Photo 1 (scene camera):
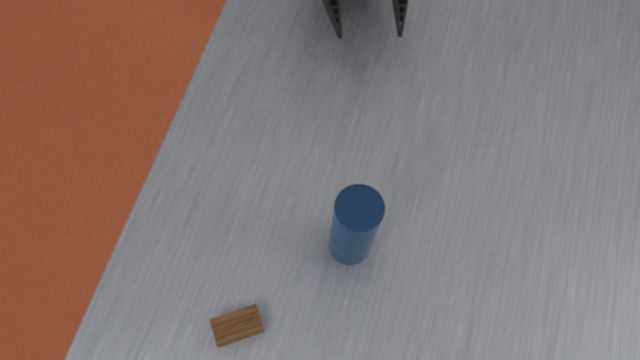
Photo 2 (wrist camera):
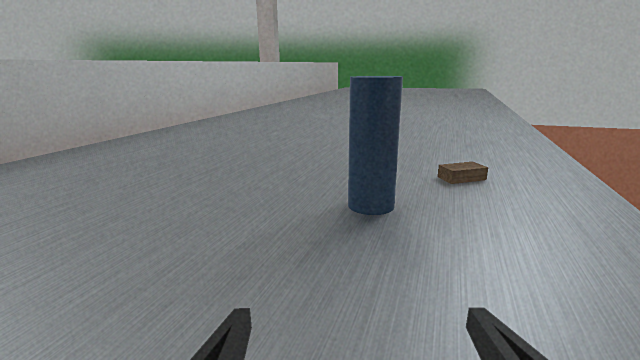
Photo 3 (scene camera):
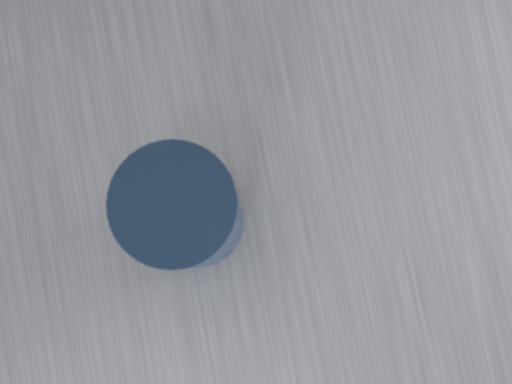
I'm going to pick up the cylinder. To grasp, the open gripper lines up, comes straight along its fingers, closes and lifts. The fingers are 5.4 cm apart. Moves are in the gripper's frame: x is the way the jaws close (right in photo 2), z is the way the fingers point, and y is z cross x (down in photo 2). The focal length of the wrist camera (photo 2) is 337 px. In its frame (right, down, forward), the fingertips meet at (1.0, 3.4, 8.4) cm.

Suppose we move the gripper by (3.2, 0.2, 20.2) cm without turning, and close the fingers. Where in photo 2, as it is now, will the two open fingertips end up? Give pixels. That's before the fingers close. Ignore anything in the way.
(339, 144) and (405, 144)

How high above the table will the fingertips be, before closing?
5.0 cm

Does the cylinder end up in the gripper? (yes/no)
yes

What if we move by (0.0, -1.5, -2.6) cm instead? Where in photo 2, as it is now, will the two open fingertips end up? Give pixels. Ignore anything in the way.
(211, 354) and (543, 353)
